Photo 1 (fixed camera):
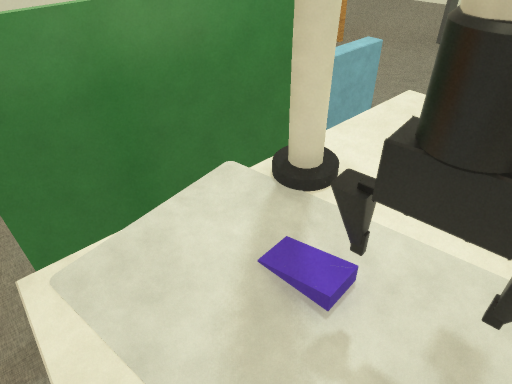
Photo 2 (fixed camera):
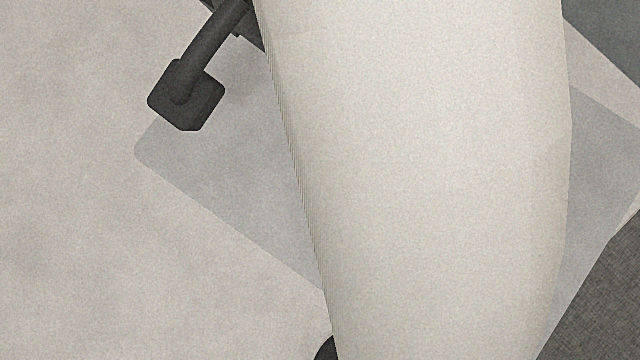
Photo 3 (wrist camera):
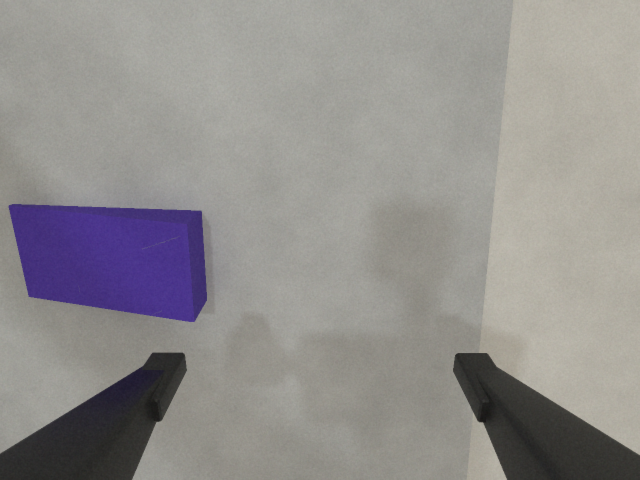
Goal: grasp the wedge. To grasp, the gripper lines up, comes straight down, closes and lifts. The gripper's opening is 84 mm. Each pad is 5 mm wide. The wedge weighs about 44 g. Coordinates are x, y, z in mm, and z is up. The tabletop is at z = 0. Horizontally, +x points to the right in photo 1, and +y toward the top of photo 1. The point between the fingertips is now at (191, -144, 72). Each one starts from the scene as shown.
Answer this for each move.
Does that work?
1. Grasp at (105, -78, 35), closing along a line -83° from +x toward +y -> No
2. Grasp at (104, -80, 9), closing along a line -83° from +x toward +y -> No
